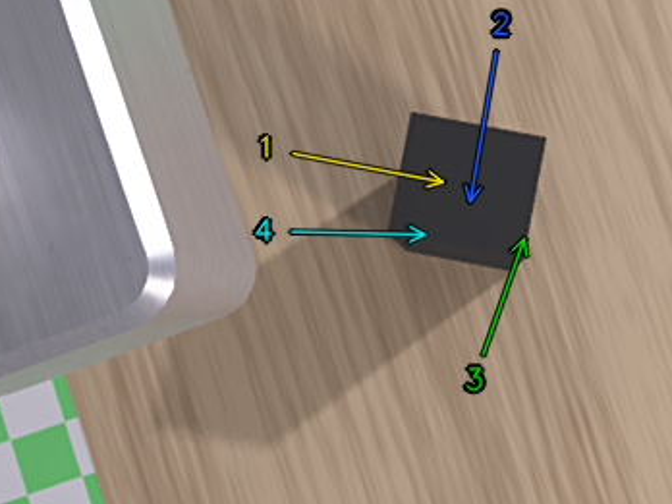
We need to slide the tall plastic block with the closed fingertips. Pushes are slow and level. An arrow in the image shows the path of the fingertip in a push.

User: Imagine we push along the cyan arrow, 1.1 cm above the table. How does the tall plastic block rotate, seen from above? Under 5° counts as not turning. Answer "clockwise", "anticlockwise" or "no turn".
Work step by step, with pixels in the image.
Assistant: The push goes from (291, 231) to (424, 234).
In the image, it goes mostly right.
The center of mass is at (467, 201). Projected to the push's height, it's at (468, 211).
The push's line passes below the center of mass.
Pushing right, below the center of mass, turns it counterclockwise.
Answer: anticlockwise
